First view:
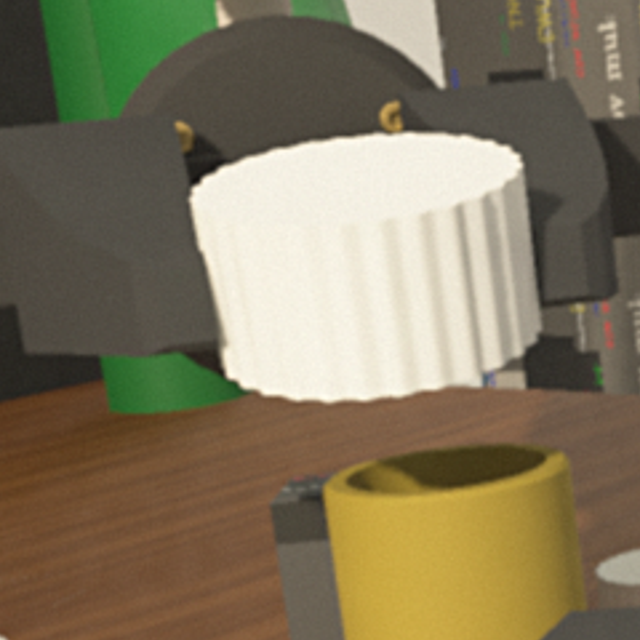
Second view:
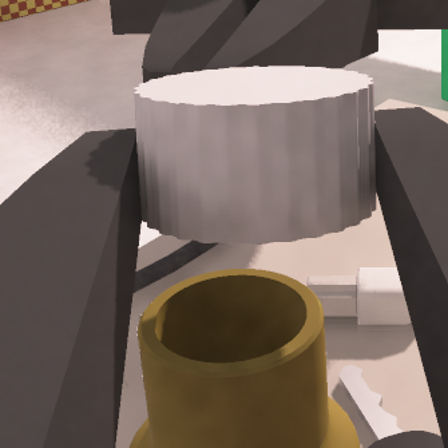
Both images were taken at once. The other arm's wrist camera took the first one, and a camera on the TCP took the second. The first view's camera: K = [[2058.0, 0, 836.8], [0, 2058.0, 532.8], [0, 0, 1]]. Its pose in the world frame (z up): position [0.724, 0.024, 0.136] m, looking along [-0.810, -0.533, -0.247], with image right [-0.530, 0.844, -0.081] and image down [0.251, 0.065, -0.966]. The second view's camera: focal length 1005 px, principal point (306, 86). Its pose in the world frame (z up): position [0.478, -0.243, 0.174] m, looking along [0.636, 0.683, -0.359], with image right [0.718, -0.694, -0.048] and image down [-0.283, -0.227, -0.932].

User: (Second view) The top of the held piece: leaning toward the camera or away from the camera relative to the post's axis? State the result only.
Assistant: away

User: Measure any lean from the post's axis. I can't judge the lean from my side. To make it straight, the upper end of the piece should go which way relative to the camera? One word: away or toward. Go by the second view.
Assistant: toward

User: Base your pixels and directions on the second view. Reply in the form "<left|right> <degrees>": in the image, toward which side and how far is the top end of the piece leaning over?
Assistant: right 2

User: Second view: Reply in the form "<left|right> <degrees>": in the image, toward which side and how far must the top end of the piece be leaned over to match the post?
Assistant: left 2
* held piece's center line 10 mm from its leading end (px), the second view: (256, 141)
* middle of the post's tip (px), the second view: (230, 315)

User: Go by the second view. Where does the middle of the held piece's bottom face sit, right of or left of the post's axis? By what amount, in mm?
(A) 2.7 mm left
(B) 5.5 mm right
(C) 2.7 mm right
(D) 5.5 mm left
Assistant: B

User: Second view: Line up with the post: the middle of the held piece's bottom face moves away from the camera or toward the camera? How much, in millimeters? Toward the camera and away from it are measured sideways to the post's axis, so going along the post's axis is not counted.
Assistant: toward, 3.4 mm

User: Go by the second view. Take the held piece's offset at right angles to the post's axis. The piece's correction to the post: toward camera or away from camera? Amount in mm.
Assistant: Toward camera, 3.4 mm.
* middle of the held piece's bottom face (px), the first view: (383, 341)
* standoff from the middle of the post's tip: 15.9 mm
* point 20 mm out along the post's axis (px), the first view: (424, 295)
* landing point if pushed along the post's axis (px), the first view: (402, 481)
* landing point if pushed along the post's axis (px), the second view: (266, 299)
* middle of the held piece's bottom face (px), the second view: (259, 207)
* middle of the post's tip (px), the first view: (446, 468)
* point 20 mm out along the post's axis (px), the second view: (220, 196)

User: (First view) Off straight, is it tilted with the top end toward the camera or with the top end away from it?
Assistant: Top toward

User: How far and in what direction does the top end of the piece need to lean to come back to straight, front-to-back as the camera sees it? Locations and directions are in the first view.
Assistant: 12° away from the camera
